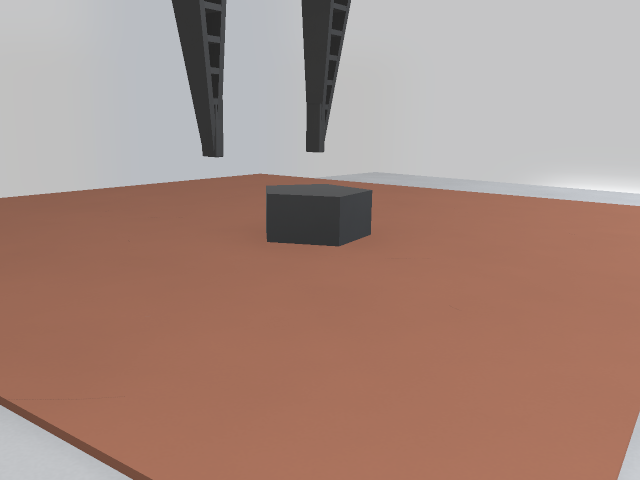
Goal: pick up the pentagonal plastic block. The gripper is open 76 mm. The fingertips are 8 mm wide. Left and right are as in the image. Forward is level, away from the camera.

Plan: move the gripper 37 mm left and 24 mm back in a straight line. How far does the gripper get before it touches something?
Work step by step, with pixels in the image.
Path of the gripper's tip: [268, 154] to [194, 155]
Height above the table: 41 mm to 41 mm
Nothing is in the way.
Answer: All the way
